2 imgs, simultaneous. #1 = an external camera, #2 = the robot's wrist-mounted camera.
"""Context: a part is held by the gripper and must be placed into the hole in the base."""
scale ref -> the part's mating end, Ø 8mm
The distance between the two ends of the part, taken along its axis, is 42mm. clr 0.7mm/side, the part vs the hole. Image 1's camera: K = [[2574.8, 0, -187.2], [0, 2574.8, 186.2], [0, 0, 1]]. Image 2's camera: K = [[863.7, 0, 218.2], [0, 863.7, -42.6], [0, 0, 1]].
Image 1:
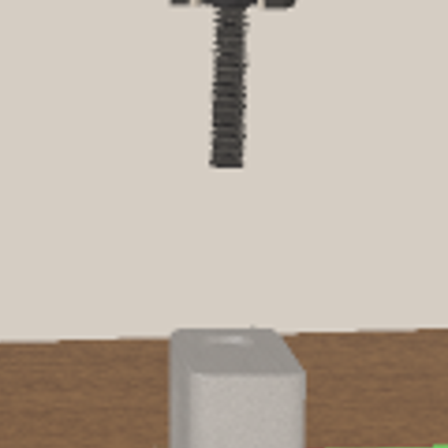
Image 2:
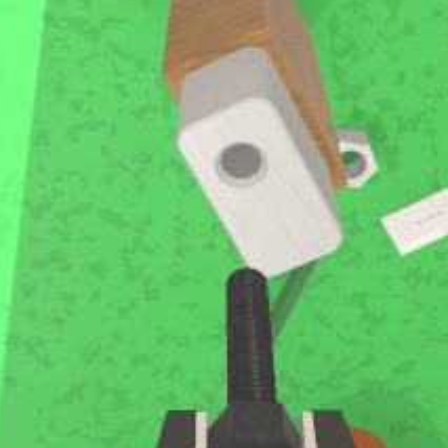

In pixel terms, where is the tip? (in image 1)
(227, 166)

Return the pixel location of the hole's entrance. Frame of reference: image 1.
(226, 341)

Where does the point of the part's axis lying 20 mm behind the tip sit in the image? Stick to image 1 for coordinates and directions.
(229, 74)

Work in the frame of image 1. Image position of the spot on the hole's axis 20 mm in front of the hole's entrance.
(227, 252)

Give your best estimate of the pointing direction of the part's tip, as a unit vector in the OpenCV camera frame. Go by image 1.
[-0.01, 0.99, 0.12]

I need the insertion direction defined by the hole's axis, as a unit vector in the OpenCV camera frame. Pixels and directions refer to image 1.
[0.01, 0.99, 0.17]

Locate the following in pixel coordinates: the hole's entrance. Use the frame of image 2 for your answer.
(241, 165)

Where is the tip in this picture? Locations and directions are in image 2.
(246, 284)

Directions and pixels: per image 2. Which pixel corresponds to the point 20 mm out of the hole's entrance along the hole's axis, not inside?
(243, 218)

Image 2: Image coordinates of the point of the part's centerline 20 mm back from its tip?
(250, 362)

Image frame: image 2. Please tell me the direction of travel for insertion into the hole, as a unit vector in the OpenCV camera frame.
[0.00, -0.32, 0.95]

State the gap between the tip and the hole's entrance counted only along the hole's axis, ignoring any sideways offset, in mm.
39.2

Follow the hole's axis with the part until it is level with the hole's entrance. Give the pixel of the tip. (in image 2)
(241, 168)

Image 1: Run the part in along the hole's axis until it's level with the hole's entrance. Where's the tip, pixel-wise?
(225, 342)

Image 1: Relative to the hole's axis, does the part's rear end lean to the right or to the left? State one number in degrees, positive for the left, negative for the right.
-0.9

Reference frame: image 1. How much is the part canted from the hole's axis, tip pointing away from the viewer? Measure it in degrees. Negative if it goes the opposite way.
-2.9

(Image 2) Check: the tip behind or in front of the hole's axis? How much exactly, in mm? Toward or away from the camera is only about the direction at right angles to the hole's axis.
0.8 mm behind
